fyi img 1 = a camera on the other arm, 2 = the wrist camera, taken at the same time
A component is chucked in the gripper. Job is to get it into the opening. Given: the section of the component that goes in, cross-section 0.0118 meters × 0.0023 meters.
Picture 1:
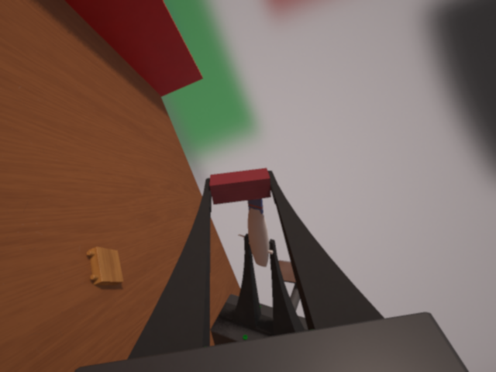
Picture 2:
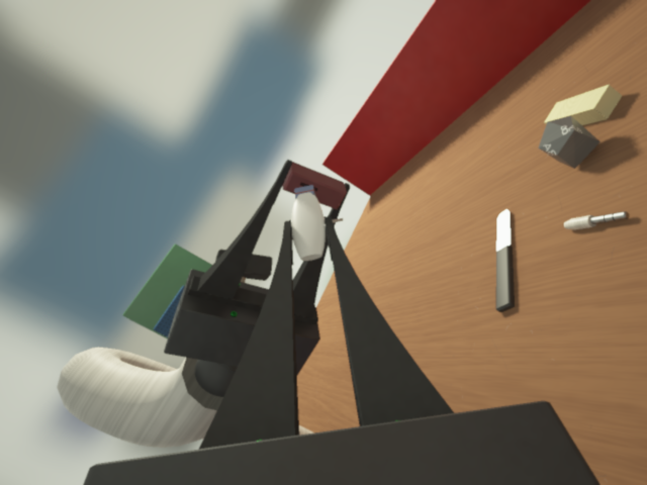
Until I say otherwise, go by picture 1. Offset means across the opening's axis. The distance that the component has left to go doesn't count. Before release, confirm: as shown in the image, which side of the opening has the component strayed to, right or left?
Right
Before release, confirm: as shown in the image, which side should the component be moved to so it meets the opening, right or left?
Left
